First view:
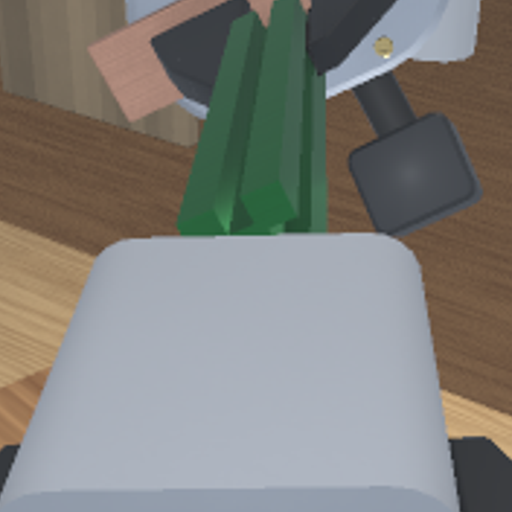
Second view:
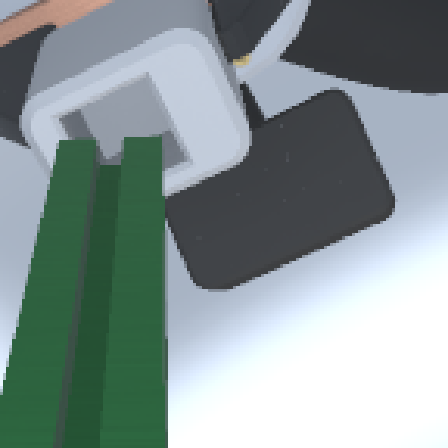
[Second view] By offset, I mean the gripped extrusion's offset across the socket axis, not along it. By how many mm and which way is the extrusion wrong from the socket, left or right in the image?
1.1 mm left
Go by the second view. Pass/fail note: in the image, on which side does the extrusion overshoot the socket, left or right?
Left
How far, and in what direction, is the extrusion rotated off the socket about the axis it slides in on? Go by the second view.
23 degrees clockwise
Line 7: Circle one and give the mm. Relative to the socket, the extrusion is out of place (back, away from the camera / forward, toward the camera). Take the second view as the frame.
Forward, toward the camera, 2.1 mm
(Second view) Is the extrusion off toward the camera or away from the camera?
toward the camera
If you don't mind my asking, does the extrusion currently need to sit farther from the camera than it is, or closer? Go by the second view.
farther
